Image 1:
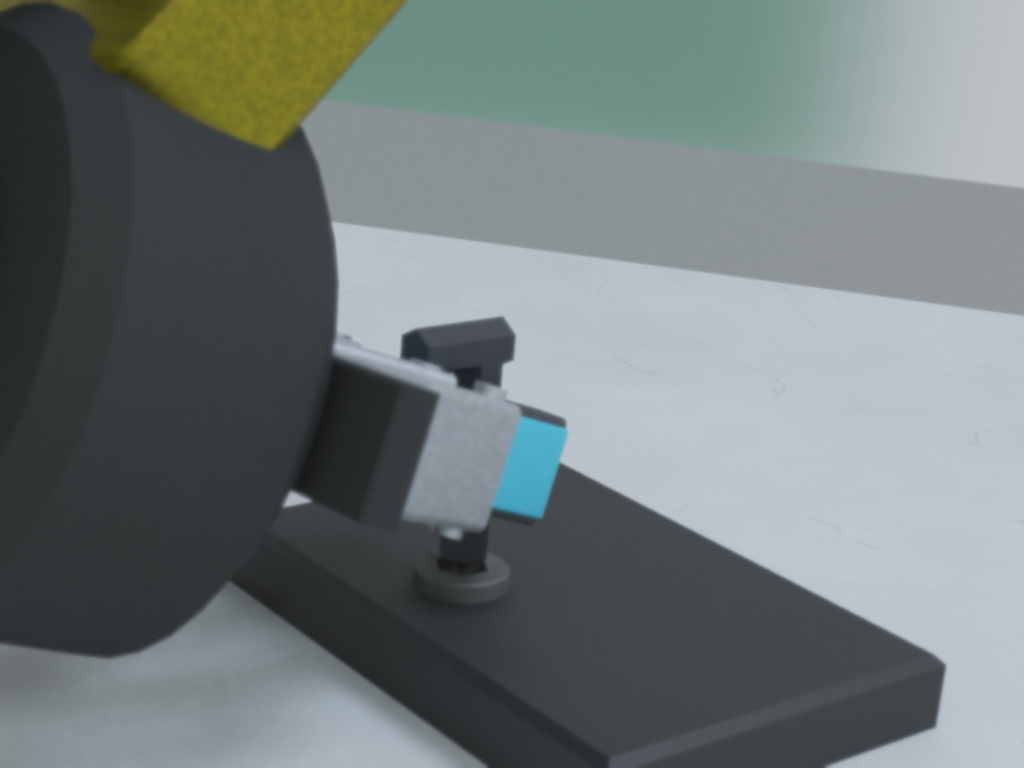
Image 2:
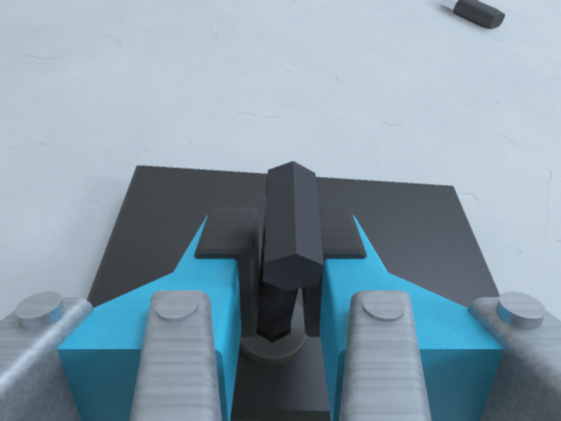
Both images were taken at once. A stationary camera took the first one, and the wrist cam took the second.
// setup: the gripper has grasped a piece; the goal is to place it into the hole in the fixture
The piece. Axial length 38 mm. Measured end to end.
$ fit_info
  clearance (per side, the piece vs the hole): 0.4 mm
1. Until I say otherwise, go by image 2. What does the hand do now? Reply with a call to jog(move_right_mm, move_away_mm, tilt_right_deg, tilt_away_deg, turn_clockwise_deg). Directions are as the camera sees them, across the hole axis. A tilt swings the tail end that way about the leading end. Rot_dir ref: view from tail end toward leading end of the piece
jog(0.1, 0.0, 0, 0, 0)
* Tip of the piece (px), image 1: (462, 556)
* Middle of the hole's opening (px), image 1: (461, 564)
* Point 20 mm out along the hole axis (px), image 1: (471, 443)
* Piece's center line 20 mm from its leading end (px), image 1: (472, 435)
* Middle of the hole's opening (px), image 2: (272, 322)
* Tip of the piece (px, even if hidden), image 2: (272, 319)
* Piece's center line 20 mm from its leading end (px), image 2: (281, 261)
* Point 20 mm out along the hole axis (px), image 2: (281, 266)
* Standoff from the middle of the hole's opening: 1.3 mm
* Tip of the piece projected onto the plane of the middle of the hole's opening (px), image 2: (272, 322)
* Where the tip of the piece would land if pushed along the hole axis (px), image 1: (461, 564)

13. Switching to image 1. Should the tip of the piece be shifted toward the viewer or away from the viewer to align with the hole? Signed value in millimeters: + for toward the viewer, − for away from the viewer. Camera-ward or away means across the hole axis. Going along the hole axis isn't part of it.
0.1

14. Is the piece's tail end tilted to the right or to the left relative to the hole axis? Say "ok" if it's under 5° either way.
ok
